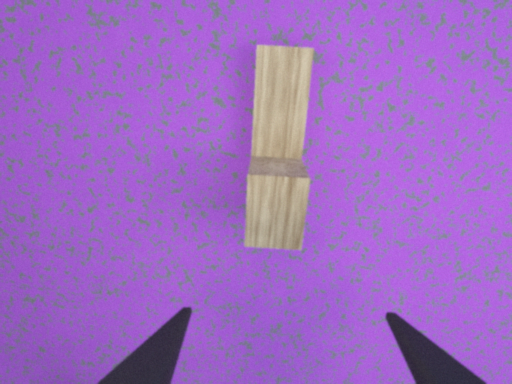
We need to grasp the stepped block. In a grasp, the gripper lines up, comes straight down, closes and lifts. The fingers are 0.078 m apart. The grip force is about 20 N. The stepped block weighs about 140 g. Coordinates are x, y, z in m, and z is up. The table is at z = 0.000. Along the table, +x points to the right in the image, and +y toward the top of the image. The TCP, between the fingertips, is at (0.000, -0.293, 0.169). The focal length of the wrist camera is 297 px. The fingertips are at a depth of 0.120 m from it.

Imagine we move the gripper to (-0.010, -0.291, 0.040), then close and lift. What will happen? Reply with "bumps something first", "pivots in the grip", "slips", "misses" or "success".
success

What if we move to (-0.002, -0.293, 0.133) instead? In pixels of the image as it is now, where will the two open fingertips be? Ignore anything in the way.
(203, 259) and (354, 263)

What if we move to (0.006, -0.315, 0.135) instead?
(220, 296) and (366, 300)
